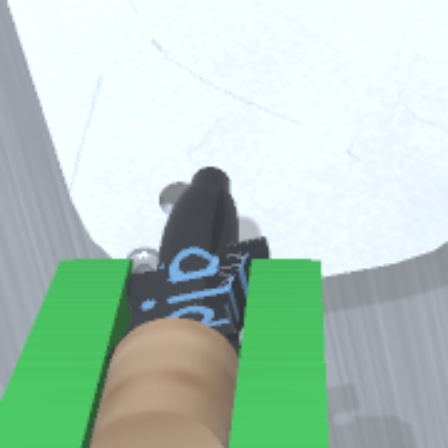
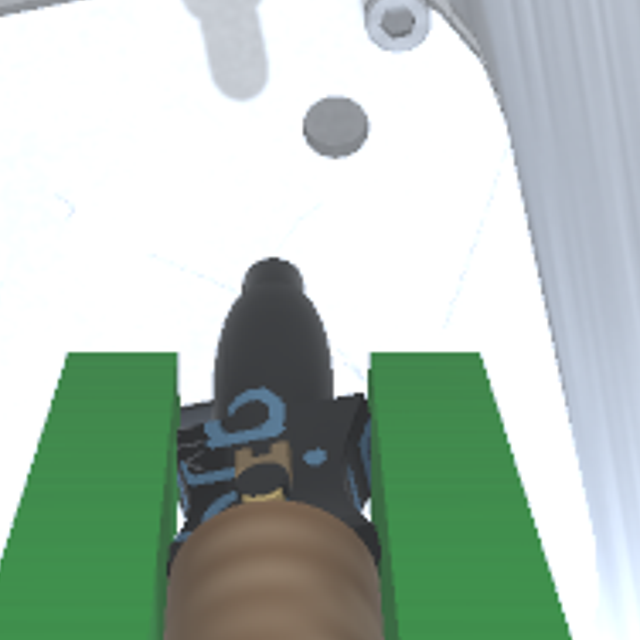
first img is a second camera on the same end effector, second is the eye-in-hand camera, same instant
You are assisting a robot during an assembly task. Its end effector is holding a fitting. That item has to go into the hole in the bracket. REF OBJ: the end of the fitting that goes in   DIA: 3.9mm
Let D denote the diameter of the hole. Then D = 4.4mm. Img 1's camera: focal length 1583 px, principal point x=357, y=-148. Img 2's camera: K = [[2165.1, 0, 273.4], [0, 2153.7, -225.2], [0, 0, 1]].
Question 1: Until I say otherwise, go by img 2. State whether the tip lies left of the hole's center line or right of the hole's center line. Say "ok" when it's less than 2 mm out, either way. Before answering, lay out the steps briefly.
Tip at x=273, y=284, hole at x=335, y=127
Gap along the axis ≈ 8.5 mm
Pushed straight in, it lands at x=273, y=227
Its miss has a component of 66.0 px left
Scale that way ≈ 15.04 px/mm
Offset = 66.0 / 15.04 = 4.4 mm
Answer: left
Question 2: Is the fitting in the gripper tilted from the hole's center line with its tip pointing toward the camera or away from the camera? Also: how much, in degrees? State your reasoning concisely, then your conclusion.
If it were straight, the fitting would be seen about 26° from end-on
It's seen about 29° from end-on
Its back end leans 29 - 26 = 3° away from the camera, so its tip points toward the camera
Answer: 3° toward
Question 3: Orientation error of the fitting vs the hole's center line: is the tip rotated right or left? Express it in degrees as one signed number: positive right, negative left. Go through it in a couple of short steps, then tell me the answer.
Tip at x=273, y=284
30 mm back along its center line: x=273, y=580
If it were straight, that would be at x=273, y=556
The difference has a component of 0.3 px left
At about 20.15 px/mm, that's 0.3 / 20.15 = 0.0 mm
Its back end leans asin(0.0 / 30) = 0° that way
Answer: 0
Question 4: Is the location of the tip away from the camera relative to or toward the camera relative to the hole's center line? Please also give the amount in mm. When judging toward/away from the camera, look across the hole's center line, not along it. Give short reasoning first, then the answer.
Img 2: tip at x=273, y=284, hole at x=335, y=127
Img 1: tip at x=210, y=183, hole at x=180, y=200
Let g be the gap along the axis, d the offset away from img 2's camera, and s the offset to the right in img 2
s ≈ -4.4 mm
In img 2 it looks 9.5 mm out along the axis: 0.38 g + 0.93 d + 0.04 s = 9.5
In img 1 it looks -2.1 mm out along the axis: 0.53 g - 0.82 d + 0.2 s = -2.1
Solving: g = 8.5 mm, d = 7.0 mm
Answer: 7.0 mm away
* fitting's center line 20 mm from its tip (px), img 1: x=190, y=298
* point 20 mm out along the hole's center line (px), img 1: x=157, y=317
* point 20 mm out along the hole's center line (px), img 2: x=345, y=260
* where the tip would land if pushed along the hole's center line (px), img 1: x=218, y=140
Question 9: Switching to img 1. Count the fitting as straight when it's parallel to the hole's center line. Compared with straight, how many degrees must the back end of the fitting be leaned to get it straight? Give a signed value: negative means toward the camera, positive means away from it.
+3°
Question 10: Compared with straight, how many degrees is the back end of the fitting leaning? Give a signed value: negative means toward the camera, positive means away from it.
-3°
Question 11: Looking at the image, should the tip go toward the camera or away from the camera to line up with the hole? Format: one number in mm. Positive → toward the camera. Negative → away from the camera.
-7.8
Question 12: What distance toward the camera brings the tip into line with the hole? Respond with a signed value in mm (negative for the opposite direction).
-7.8
